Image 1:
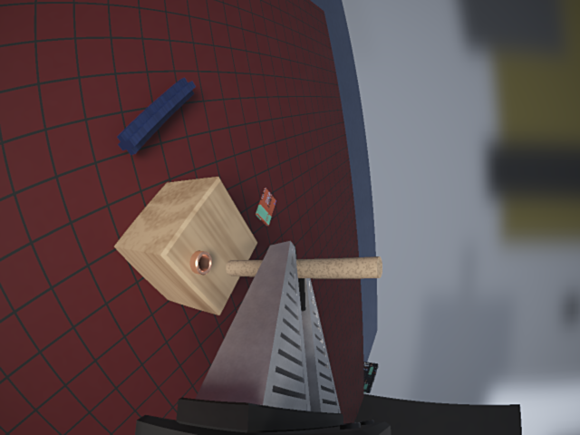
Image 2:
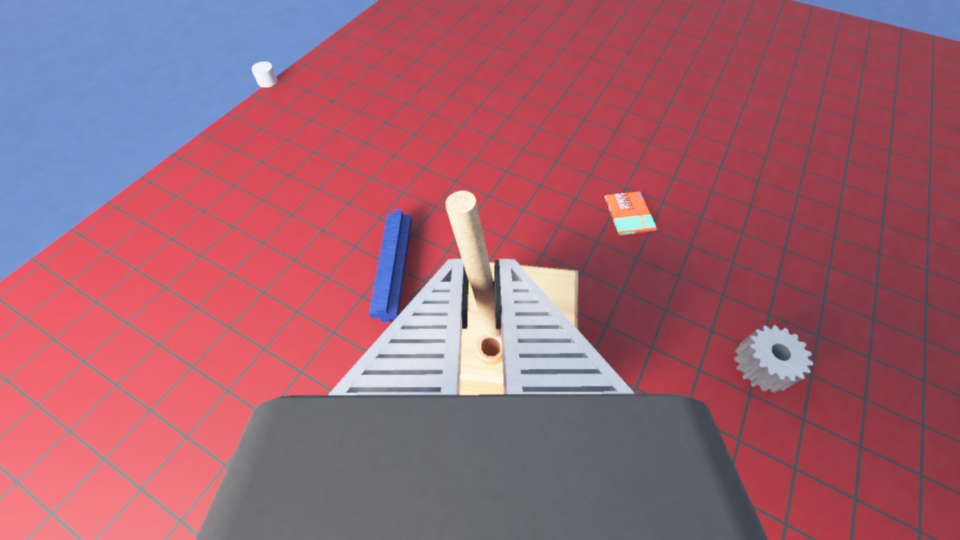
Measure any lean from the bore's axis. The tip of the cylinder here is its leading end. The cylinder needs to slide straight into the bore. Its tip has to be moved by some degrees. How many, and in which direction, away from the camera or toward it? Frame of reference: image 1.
7 degrees, toward the camera.

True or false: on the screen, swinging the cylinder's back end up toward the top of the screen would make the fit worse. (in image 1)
True

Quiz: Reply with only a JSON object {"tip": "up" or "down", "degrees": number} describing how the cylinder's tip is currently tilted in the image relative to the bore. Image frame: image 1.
{"tip": "down", "degrees": 4}

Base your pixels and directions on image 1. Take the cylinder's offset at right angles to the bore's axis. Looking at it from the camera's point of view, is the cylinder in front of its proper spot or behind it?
behind

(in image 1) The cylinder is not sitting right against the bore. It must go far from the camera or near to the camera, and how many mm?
Near to the camera, by 0.8 mm.

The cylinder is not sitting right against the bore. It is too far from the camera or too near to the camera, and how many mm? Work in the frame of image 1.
Too far from the camera, by 0.8 mm.
